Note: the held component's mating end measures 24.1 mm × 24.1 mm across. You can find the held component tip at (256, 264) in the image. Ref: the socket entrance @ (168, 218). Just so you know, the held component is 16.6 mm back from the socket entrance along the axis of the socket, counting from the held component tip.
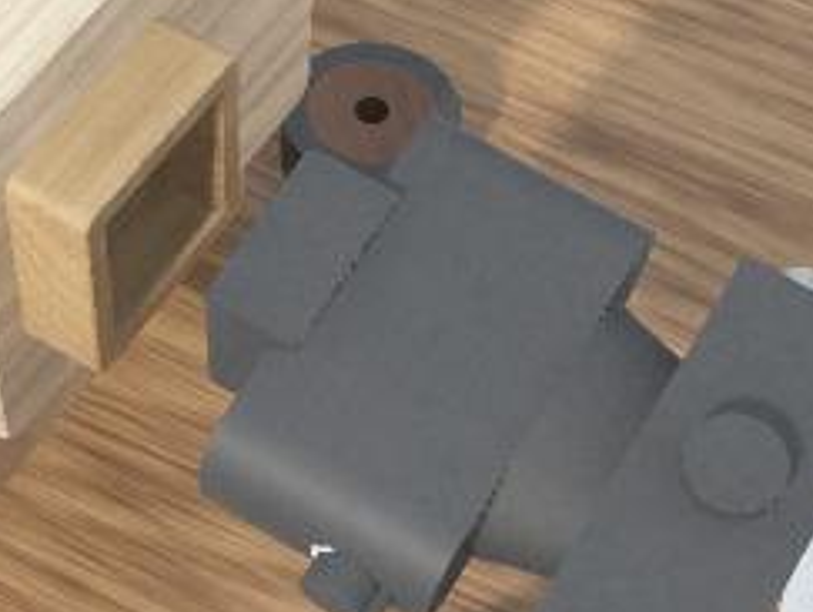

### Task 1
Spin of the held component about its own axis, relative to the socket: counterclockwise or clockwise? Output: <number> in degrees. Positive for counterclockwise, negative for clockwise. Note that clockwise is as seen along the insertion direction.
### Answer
7.6
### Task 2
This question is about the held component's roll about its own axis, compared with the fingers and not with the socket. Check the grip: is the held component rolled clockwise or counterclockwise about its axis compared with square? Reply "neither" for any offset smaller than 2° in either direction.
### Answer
counterclockwise
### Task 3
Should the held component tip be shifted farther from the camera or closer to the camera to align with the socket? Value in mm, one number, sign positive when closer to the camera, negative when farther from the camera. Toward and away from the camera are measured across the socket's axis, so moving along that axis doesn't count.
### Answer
-9
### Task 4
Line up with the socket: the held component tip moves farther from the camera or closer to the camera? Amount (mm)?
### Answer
farther, 9 mm
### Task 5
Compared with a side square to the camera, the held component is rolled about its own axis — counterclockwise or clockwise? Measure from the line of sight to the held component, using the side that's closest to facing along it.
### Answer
clockwise
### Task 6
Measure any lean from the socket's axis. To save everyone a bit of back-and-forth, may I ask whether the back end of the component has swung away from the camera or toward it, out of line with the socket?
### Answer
Away
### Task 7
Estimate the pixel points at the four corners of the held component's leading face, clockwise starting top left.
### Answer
(306, 150), (302, 238), (208, 373), (204, 293)
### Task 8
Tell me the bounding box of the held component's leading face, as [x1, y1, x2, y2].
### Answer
[204, 150, 306, 373]
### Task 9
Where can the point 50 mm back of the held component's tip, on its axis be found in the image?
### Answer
(606, 461)
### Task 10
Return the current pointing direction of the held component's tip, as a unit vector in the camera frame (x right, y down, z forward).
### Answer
[-0.86, -0.49, 0.17]
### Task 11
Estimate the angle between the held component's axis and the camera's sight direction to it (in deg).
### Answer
76.0°
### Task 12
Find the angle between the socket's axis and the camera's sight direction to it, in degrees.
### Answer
69.0°
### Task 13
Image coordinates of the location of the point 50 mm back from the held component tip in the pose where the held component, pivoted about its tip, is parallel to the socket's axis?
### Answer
(607, 453)
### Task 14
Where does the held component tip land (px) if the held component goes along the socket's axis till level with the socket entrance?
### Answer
(146, 205)
